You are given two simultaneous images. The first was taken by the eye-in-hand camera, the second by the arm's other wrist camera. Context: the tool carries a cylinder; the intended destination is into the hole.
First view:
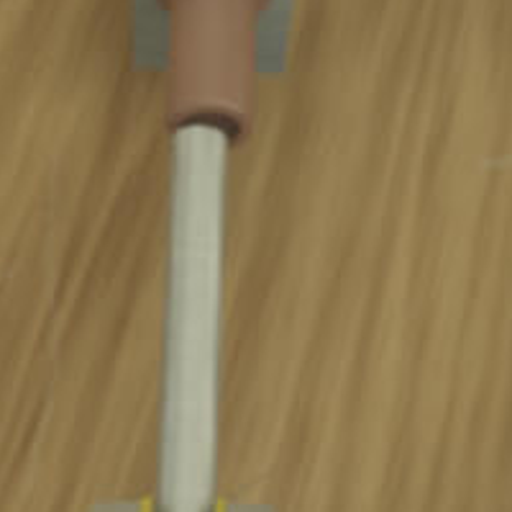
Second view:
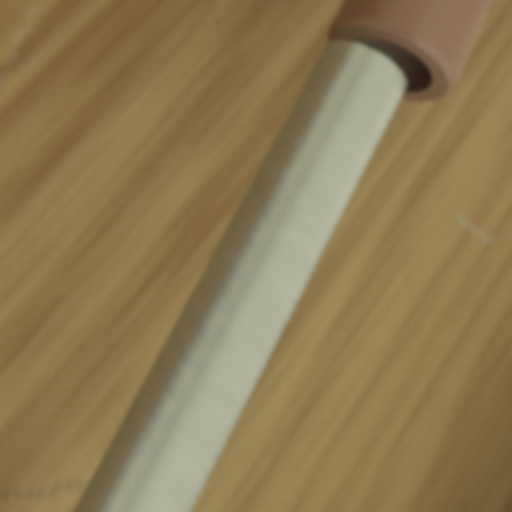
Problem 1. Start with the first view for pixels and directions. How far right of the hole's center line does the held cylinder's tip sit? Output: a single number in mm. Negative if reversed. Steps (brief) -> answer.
Tip at (199, 134), hole at (210, 128)
Gap along the axis ≈ 0.3 mm
Pushed straight in, it lands at (199, 132)
Its miss has a component of 10.4 px left
Scale that way ≈ 9.27 px/mm
Offset = 10.4 / 9.27 = 1.1 mm
=> -1.1

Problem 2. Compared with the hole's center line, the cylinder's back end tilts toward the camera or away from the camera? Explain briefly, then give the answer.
Tip at (199, 134)
30 mm back along its center line: (190, 391)
If it were straight, that would be at (192, 386)
The difference has a component of 5.8 px away from the camera
At about 4.29 px/mm, that's 5.8 / 4.29 = 1.4 mm
Its back end leans asin(1.4 / 30) = 3° that way, so its tip points toward the camera
=> Away

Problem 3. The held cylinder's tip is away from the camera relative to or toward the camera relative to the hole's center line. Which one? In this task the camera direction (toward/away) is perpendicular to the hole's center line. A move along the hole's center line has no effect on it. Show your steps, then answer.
The first view: tip at (199, 134), hole at (210, 128)
The second view: tip at (369, 57), hole at (388, 64)
Let g be the gap along the axis, d the offset away from the first view's camera, and s the offset to the right in the first view
s ≈ -1.1 mm
In the first view it looks 0.6 mm out along the axis: 0.83 g + 0.56 d = 0.6
In the second view it looks -1.3 mm across the axis (right is positive): -0.69 d + 0.72 s = -1.3
Solving: g = 0.2 mm, d = 0.7 mm
=> Away

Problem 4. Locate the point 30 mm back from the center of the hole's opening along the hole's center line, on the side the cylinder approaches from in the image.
(204, 380)

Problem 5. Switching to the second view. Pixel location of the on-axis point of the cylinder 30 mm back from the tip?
(177, 425)

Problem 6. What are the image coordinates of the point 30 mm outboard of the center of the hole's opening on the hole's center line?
(215, 439)

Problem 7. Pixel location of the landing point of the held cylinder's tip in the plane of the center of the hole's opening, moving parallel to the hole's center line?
(371, 55)

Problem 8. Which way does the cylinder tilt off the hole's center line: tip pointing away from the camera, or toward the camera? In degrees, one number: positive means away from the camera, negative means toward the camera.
-2

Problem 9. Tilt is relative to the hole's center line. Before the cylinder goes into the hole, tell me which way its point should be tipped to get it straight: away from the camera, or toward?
Away
